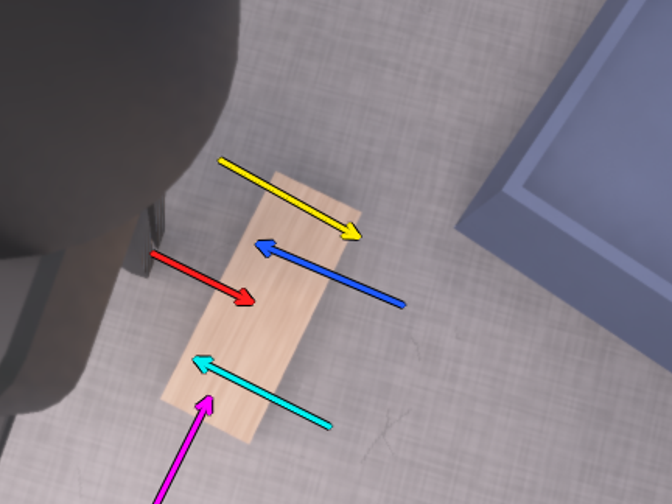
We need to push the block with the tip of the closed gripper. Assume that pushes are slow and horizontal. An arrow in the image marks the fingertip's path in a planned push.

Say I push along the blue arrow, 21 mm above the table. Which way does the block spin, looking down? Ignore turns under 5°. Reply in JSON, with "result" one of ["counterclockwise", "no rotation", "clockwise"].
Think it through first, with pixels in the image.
The push goes from (402, 305) to (258, 244).
In the image, it goes mostly left.
The center of mass is at (261, 309).
The push's line passes above the center of mass.
Pushing left, above the center of mass, turns it counterclockwise.
Answer: {"result": "counterclockwise"}
